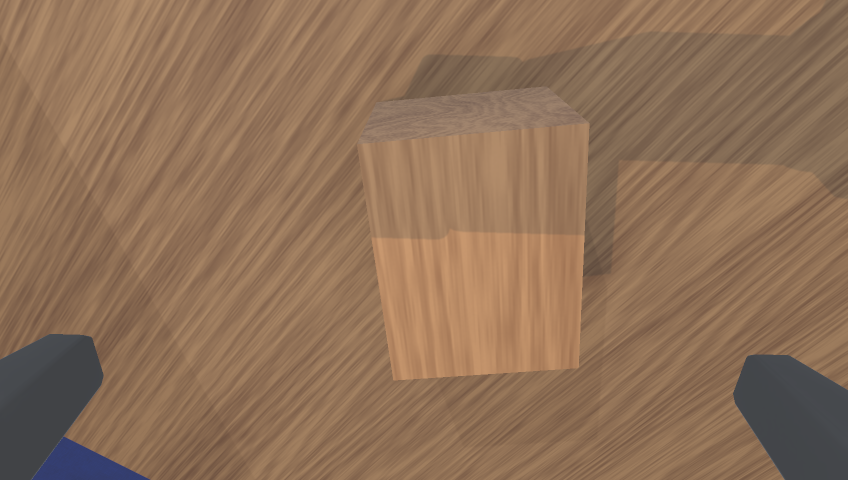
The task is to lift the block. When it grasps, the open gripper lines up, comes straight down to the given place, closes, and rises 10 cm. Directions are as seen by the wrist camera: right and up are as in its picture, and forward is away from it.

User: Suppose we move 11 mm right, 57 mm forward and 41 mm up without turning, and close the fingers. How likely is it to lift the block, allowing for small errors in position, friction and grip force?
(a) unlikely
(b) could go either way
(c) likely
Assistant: c

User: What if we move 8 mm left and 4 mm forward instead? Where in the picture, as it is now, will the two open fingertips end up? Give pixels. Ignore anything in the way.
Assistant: (57, 351) and (668, 369)

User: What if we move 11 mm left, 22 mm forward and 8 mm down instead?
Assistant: (117, 375) and (609, 389)

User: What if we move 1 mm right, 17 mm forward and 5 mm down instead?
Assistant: (165, 361) and (686, 375)
